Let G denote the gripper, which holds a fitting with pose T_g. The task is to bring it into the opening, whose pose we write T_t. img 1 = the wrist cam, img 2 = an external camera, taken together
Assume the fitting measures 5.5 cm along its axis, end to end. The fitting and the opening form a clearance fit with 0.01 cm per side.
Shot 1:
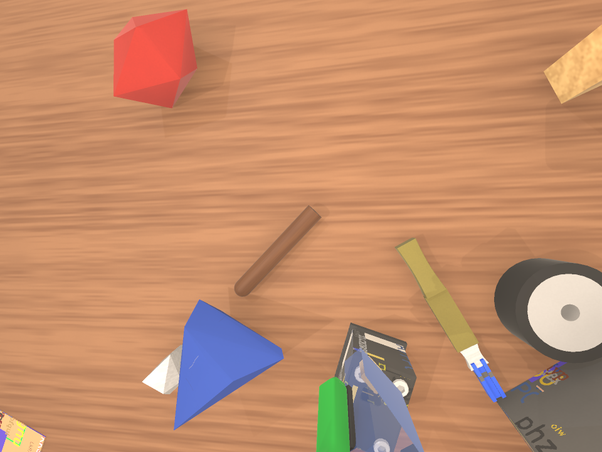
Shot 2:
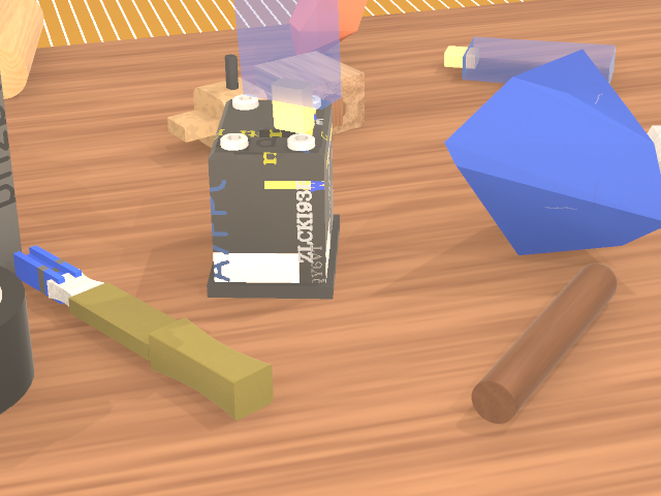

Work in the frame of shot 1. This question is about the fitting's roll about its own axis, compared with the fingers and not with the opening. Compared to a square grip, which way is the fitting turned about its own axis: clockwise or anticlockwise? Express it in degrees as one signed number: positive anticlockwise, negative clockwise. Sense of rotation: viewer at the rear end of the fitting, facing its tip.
-2
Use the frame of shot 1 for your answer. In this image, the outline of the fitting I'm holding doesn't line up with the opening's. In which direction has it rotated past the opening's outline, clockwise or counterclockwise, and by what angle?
Clockwise, 30°.
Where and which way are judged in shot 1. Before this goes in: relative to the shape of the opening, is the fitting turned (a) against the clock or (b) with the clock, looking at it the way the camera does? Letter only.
b
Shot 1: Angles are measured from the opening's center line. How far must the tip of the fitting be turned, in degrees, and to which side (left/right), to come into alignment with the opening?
2 degrees, right
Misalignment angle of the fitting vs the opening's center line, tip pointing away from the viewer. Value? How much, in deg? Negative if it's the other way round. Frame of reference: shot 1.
-1
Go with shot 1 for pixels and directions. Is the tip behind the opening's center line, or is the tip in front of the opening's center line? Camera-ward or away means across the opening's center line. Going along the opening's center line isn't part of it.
In front
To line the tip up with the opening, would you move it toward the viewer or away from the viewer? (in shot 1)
Away
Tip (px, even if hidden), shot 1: [370, 366]
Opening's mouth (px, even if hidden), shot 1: [372, 397]
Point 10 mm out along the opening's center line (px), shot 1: [373, 412]
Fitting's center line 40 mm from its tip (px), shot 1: [387, 444]
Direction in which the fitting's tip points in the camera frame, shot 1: [0.12, 0.00, 0.99]
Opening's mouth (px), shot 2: [276, 132]
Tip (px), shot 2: [294, 127]
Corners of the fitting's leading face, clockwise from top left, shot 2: [273, 128], [286, 121], [315, 126], [302, 133]
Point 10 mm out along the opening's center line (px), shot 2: [275, 92]
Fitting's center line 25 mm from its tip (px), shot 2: [286, 19]
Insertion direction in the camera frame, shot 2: [0.01, 0.90, 0.44]
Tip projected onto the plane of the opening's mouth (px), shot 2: [295, 156]
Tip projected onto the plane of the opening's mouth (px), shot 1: [369, 358]
